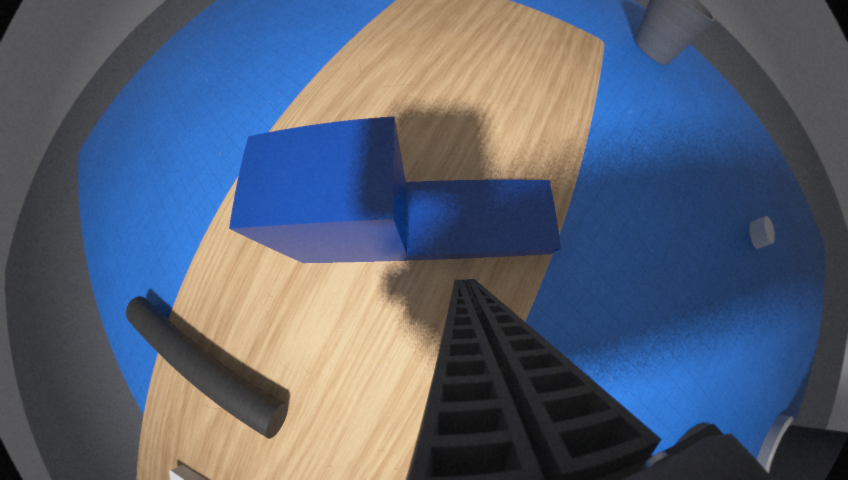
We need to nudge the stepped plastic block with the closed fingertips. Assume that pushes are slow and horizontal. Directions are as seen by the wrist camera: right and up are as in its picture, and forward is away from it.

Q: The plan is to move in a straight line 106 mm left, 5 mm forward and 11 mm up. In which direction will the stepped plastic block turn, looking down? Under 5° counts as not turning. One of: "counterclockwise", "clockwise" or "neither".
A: neither

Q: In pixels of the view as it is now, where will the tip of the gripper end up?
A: (280, 261)
